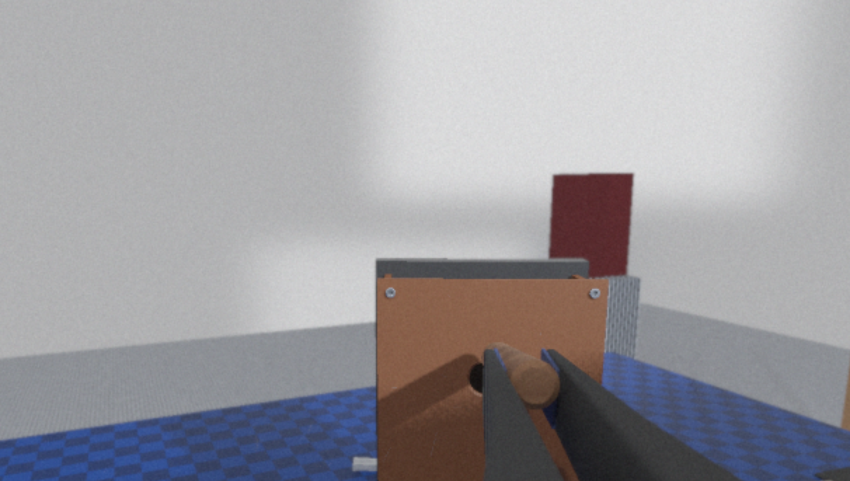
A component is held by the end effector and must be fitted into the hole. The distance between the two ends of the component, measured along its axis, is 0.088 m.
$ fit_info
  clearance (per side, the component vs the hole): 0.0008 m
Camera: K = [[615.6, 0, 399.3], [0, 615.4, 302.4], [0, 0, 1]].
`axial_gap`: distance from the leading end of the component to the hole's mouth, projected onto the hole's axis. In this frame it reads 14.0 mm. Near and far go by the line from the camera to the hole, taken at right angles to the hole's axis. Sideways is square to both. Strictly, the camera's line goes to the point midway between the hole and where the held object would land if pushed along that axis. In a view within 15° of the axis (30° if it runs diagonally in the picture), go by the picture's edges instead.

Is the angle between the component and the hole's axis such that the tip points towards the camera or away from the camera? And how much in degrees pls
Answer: Away, 11°

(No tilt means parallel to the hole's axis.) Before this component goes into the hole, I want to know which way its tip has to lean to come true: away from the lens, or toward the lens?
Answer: Toward the lens

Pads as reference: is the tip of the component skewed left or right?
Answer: Right

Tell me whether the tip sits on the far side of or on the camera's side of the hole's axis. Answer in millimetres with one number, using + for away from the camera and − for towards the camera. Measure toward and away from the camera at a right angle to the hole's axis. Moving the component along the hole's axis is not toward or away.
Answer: -11.1

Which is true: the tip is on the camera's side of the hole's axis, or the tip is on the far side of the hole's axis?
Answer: Camera's side
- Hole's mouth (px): [486, 379]
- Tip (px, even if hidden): [497, 357]
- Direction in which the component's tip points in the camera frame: [0.05, 0.01, 1.00]
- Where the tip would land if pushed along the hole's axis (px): [492, 348]
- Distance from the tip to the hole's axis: 13.4 mm
